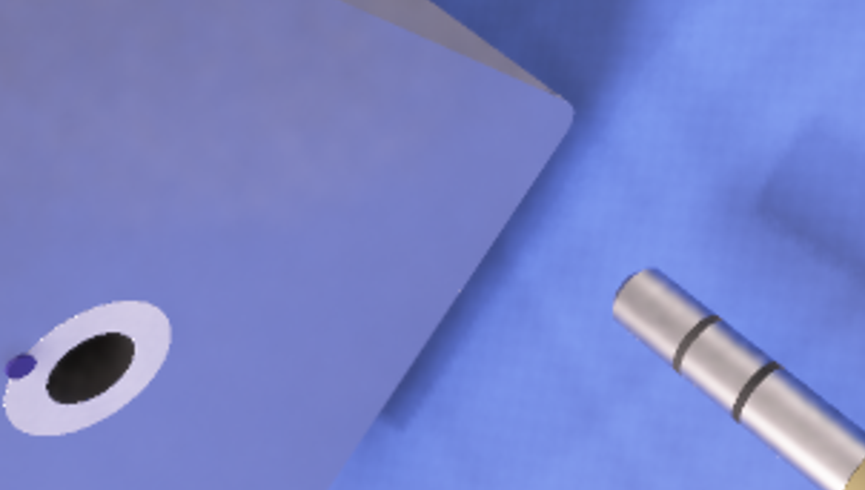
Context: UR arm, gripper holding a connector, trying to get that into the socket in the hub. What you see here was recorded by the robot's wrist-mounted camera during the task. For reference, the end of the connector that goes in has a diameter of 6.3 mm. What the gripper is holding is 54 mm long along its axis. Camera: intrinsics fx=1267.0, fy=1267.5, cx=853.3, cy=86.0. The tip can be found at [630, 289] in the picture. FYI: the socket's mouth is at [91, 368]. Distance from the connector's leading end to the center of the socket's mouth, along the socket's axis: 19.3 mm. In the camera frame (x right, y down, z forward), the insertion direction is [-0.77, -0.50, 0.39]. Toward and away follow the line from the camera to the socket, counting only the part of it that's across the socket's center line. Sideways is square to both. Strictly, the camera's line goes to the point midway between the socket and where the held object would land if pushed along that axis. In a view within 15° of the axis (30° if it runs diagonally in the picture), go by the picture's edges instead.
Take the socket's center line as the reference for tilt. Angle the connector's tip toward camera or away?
toward
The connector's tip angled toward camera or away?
away
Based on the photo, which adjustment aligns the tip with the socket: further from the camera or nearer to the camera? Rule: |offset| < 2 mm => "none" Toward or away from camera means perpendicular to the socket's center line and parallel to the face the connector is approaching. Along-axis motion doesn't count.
Nearer
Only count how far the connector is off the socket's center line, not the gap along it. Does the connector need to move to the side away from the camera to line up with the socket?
No
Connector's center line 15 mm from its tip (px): [744, 381]
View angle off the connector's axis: 62 degrees
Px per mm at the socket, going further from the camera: 8.8
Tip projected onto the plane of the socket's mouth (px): [497, 184]
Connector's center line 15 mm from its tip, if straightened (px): [746, 381]
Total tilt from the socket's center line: 2 degrees
